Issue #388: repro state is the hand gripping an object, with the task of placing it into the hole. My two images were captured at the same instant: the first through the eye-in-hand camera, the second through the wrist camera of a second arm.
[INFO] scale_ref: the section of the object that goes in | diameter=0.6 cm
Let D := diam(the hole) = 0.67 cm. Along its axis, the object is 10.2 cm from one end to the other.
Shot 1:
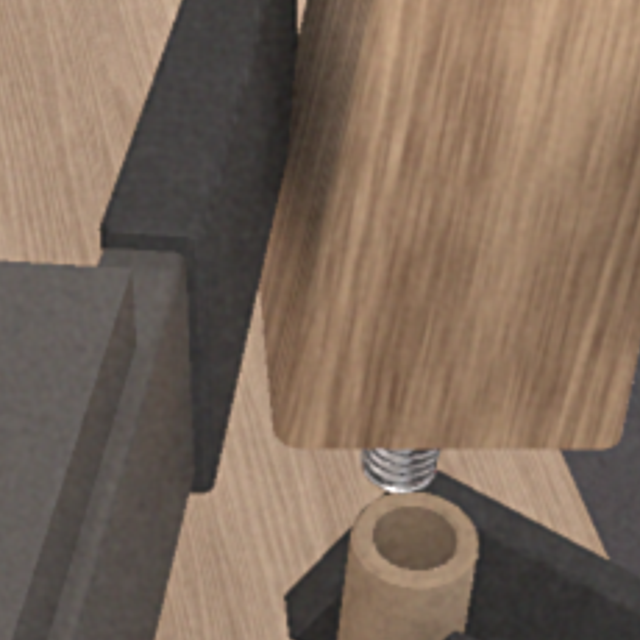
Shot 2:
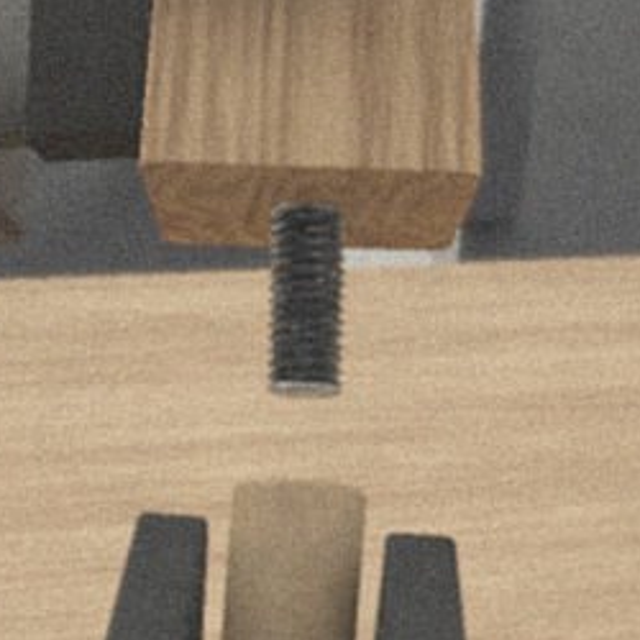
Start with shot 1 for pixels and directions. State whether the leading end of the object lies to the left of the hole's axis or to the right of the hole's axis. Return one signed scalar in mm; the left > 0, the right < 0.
2.1
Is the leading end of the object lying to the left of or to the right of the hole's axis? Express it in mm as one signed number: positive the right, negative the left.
-2.1
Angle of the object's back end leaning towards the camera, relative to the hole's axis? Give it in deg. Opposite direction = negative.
2
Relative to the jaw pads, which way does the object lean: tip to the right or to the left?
left
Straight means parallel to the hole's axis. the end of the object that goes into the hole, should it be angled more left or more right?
right
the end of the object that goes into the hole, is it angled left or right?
left
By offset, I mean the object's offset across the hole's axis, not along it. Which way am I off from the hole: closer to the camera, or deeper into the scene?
Closer to the camera.
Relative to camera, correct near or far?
Far
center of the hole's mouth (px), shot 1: [415, 534]
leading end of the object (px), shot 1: [397, 465]
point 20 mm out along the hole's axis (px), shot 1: [445, 329]
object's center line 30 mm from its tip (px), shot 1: [469, 142]
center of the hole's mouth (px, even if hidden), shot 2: [300, 487]
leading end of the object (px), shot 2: [304, 393]
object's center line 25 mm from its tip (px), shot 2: [313, 66]
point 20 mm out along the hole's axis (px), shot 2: [321, 223]
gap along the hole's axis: 7.4 mm
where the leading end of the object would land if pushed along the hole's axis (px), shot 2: [296, 490]
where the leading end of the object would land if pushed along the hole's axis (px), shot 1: [387, 538]
